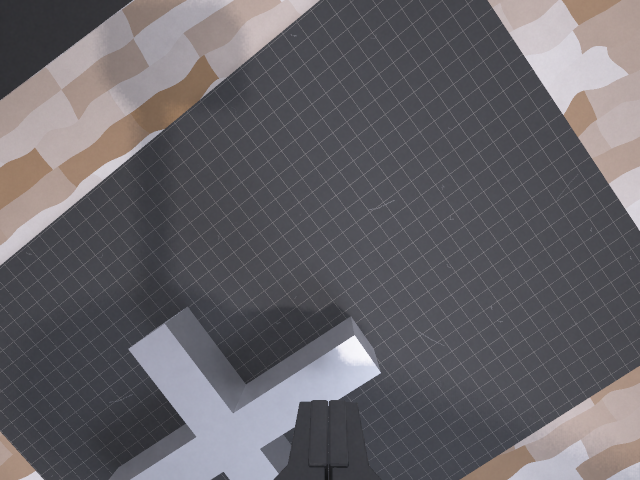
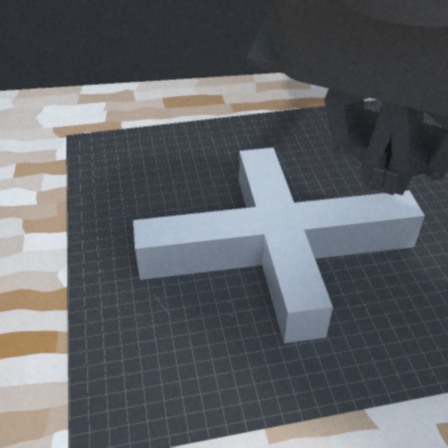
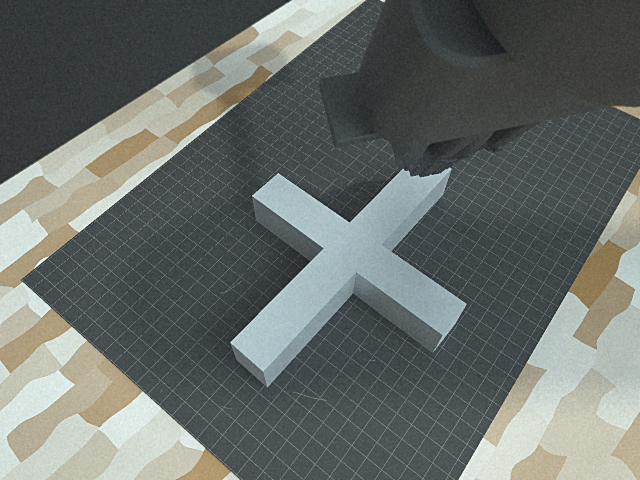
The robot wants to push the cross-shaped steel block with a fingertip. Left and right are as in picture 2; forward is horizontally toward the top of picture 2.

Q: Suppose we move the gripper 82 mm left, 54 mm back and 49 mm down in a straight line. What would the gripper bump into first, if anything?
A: The cross-shaped steel block
